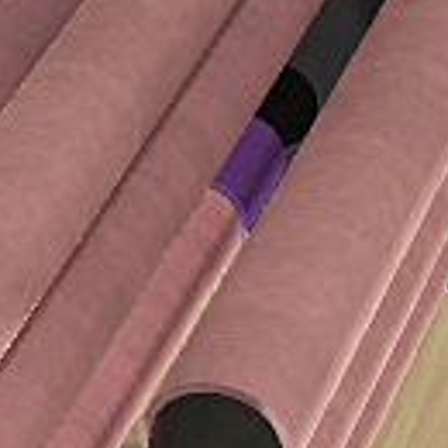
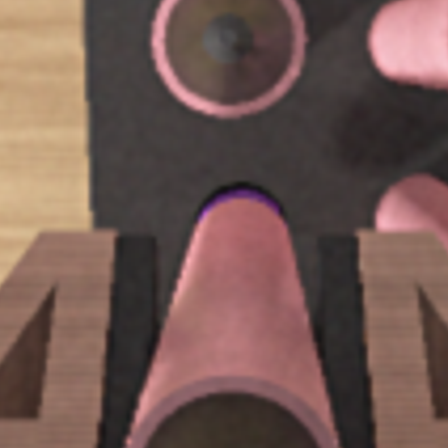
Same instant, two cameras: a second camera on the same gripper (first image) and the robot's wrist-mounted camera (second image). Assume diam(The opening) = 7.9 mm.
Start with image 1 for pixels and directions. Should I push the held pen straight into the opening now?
Yes. It's lined up and straight, so guide it straight in.
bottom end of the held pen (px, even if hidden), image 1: (243, 148)
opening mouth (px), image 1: (269, 106)
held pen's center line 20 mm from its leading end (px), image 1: (151, 296)
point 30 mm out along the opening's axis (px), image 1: (135, 325)
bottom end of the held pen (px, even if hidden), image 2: (242, 235)
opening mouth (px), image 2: (240, 228)
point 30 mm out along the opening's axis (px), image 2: (240, 265)
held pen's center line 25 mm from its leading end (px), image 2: (240, 265)
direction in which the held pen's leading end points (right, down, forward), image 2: [0.01, -0.02, 1.00]
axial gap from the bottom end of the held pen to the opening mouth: 6 mm
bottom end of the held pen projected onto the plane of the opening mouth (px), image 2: (242, 228)
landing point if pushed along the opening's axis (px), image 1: (270, 105)

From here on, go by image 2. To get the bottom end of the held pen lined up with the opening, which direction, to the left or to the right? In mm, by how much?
0 mm
